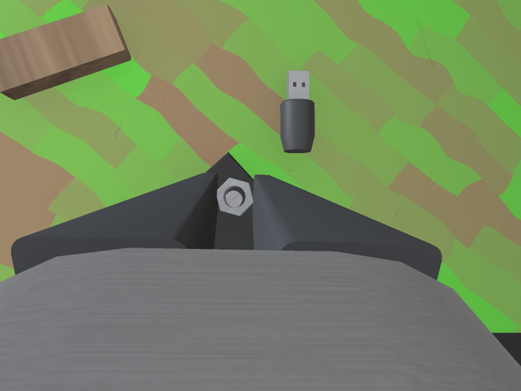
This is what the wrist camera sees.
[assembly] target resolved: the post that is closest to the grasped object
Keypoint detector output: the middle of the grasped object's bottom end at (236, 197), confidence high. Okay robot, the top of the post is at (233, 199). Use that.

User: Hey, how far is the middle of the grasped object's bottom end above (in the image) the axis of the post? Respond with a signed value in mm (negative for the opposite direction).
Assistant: 0
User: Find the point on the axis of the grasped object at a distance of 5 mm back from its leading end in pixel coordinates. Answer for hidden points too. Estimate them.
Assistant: (234, 196)
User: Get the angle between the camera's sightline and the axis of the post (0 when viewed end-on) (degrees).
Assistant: 3°
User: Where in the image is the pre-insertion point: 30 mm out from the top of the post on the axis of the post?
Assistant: (238, 195)
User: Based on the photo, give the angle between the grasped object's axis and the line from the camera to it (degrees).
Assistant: 7°
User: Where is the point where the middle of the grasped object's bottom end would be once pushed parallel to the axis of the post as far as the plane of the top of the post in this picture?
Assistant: (233, 199)
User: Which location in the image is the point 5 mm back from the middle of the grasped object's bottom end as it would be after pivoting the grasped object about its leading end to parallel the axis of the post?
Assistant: (237, 196)
